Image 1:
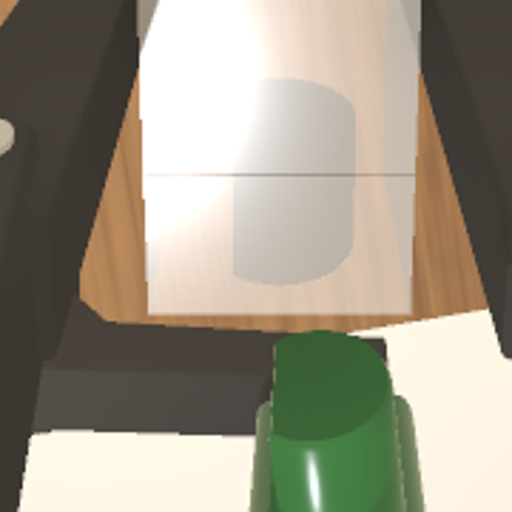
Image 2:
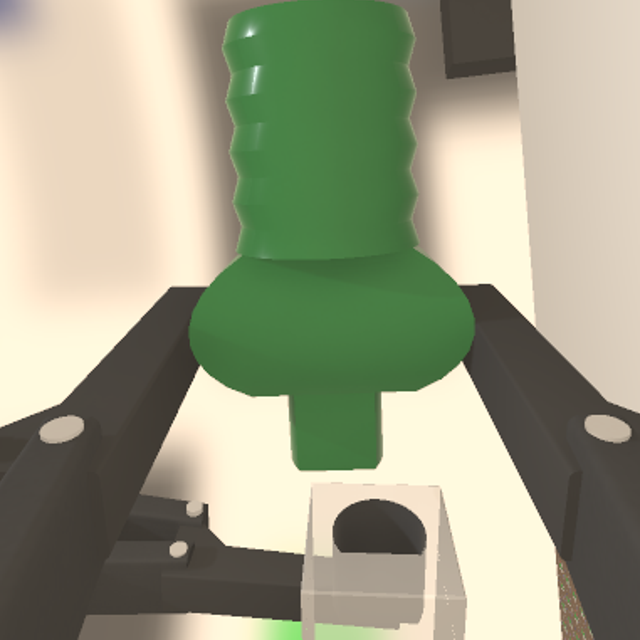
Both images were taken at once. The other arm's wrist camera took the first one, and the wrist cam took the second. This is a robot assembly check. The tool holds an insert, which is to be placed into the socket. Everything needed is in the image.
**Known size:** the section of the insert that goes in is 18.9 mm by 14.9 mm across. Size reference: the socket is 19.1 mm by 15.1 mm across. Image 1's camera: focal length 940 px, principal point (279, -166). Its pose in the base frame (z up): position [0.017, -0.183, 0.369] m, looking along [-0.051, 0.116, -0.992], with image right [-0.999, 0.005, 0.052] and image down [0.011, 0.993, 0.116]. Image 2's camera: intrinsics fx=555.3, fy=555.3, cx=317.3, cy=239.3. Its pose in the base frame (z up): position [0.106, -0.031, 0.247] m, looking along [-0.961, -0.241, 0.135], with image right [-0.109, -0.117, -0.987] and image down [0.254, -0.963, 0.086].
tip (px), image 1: (315, 381)
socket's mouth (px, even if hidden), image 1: (279, 234)
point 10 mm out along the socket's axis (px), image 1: (279, 302)
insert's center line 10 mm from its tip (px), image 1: (323, 451)
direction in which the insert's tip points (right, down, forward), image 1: [-0.11, -0.98, -0.18]
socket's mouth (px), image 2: (379, 532)
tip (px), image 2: (337, 456)
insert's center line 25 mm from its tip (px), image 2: (331, 339)
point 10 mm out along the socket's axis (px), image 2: (379, 490)
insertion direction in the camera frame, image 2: [0.01, 0.97, 0.25]
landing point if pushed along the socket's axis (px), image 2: (337, 515)
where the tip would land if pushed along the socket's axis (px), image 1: (316, 279)
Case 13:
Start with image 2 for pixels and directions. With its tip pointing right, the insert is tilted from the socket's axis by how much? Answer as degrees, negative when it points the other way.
2
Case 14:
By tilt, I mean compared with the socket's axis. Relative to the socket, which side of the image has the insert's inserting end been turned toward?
Right
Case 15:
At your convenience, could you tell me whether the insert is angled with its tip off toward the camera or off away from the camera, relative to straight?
Toward
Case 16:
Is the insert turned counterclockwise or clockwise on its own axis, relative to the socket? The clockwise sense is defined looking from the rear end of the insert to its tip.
counterclockwise
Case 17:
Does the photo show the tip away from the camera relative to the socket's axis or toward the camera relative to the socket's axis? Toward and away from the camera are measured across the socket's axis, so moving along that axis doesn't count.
away
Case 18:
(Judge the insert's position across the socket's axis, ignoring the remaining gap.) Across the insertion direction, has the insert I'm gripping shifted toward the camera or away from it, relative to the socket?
It has shifted away from the camera.
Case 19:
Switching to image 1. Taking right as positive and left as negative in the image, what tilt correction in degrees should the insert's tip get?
6°
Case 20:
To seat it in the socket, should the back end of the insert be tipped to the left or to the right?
left
